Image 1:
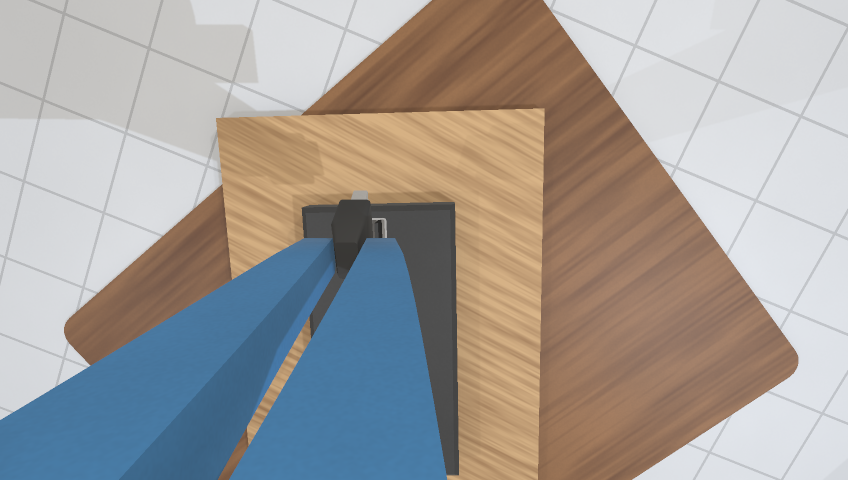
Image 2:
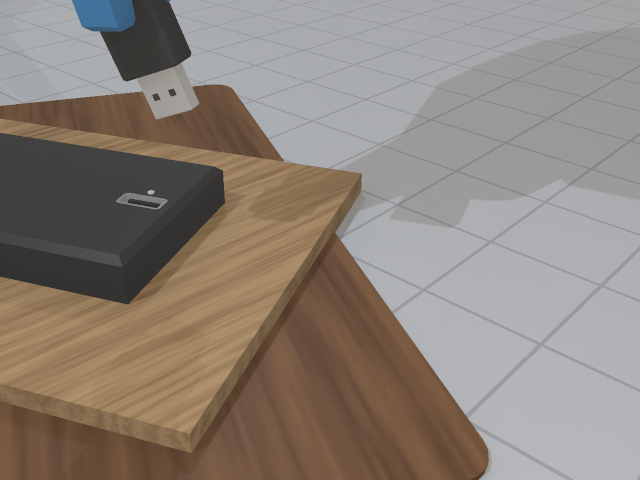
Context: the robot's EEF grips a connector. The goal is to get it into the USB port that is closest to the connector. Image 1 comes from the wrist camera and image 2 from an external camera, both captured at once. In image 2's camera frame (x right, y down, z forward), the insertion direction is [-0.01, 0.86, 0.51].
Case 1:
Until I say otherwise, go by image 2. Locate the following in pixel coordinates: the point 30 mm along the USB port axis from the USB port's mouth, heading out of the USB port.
(129, 100)
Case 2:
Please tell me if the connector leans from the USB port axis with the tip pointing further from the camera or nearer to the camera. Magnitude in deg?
10 degrees nearer
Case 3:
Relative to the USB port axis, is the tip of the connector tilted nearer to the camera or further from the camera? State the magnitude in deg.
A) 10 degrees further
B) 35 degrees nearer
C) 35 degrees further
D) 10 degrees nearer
D
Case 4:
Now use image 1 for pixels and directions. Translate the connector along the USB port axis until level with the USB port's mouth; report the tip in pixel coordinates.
(374, 200)
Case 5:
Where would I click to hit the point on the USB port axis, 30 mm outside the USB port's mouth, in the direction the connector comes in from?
(365, 249)
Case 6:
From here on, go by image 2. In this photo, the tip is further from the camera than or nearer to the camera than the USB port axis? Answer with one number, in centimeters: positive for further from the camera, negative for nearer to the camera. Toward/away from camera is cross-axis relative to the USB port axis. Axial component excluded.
-0.6
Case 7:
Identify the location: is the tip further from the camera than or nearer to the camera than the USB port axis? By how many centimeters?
0.6 cm nearer
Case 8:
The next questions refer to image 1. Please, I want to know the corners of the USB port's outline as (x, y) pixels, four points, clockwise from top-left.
(371, 219), (384, 219), (385, 251), (373, 251)
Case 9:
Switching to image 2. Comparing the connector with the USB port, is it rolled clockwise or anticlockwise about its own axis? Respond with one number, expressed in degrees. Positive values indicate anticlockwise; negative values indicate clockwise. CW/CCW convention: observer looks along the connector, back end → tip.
-2
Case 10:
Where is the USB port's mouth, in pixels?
(141, 200)
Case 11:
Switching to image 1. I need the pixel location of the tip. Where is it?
(361, 207)
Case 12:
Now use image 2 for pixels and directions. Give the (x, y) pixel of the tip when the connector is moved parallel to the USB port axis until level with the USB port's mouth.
(186, 207)
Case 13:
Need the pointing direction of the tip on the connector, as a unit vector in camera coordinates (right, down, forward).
[0.34, 0.85, 0.40]
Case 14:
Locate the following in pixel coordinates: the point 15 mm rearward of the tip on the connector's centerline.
(153, 57)
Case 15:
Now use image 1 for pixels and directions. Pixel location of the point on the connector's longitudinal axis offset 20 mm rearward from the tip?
(353, 238)
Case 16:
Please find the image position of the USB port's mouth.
(378, 235)
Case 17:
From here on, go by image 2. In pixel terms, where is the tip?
(177, 112)
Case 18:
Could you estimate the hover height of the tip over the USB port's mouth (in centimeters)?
2.8
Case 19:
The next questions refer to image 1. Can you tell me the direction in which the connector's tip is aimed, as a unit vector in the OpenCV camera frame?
[0.00, -0.52, 0.85]
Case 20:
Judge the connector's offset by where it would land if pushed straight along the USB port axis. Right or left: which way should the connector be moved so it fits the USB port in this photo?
right
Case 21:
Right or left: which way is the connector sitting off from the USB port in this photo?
left
